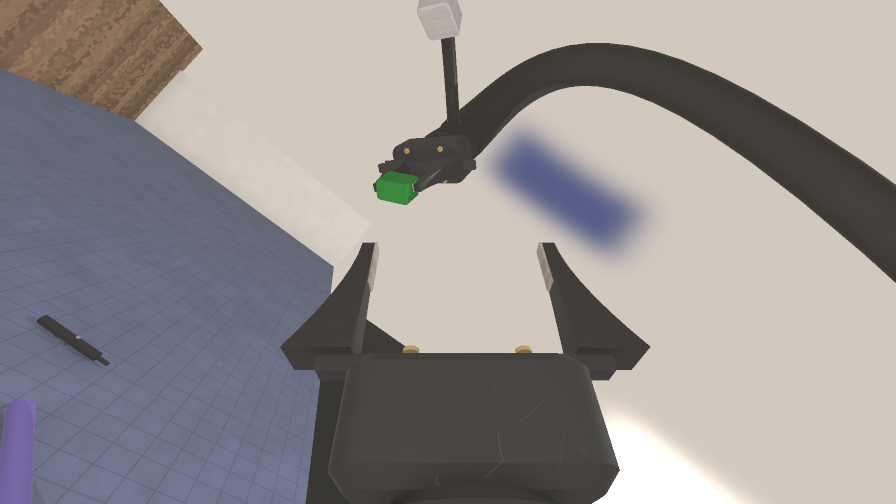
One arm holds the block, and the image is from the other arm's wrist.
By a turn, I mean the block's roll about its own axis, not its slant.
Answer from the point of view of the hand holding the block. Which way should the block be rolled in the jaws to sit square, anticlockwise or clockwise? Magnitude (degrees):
clockwise, 12°
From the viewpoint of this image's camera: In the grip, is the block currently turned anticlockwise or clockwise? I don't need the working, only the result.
clockwise
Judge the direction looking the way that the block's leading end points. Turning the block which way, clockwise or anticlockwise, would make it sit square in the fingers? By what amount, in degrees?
clockwise, 12°
